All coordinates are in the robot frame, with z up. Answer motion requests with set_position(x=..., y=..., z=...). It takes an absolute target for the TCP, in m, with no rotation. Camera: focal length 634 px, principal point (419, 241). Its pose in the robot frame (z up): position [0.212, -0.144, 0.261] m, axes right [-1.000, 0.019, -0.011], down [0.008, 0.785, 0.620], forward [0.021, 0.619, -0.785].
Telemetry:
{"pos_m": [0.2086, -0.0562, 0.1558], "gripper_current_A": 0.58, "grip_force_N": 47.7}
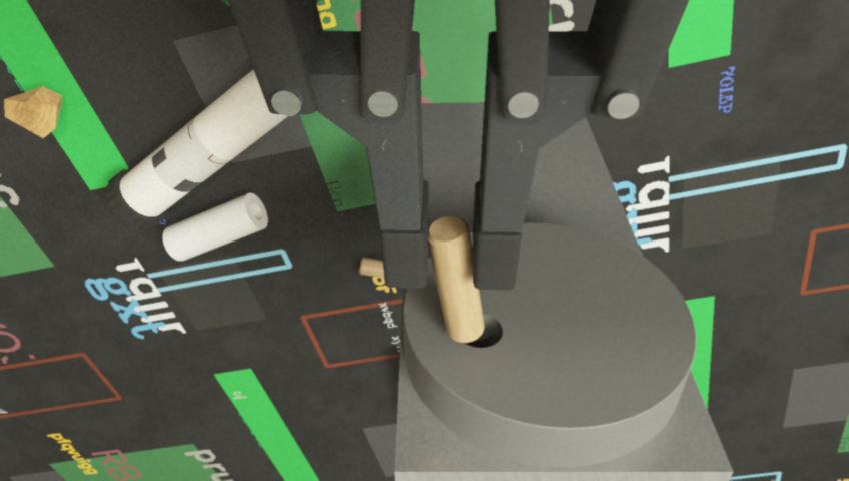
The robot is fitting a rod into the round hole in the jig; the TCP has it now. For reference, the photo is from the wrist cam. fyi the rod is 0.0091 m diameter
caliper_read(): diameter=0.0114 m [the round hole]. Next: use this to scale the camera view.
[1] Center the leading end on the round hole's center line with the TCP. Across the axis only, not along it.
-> set_position(x=0.2051, y=-0.0562, z=0.1546)
